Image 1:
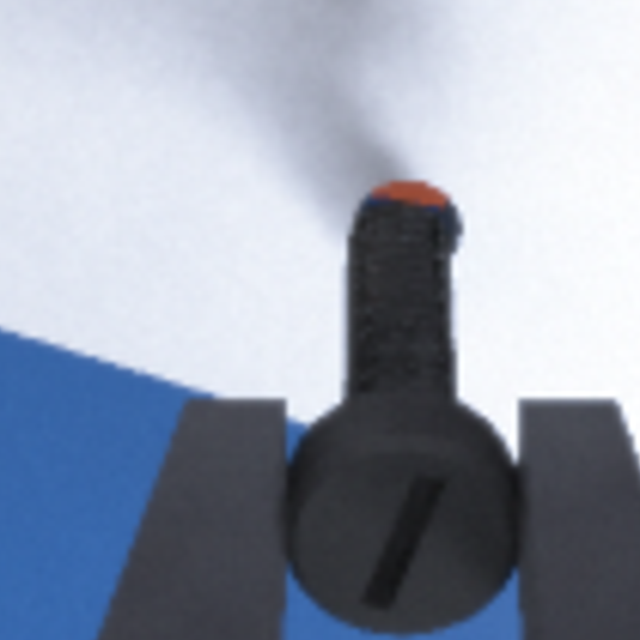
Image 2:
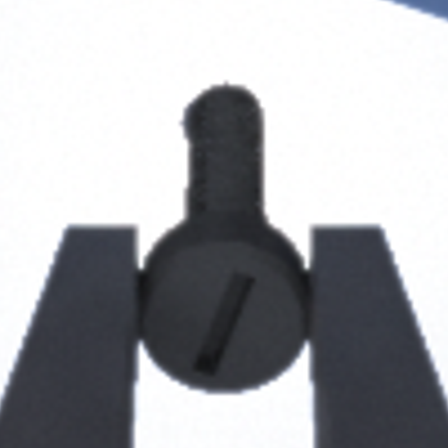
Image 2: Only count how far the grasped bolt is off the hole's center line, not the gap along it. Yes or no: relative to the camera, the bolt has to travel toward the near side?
No
